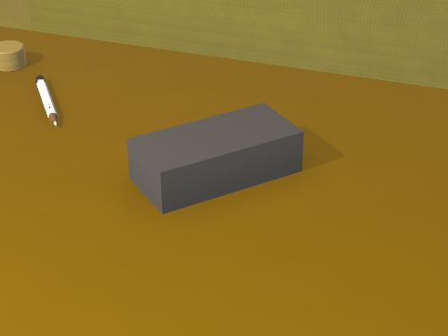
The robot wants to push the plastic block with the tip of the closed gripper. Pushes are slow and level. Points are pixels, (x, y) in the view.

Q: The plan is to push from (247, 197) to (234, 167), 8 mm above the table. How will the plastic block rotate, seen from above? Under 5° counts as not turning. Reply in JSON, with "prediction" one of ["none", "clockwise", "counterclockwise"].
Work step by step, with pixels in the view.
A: In the view, it goes mostly up.
The center of mass is at (216, 155). Projected to the push's height, it's at (216, 167).
The push's line passes right of the center of mass.
Pushing up, right of the center of mass, turns it counterclockwise.
Answer: {"prediction": "counterclockwise"}
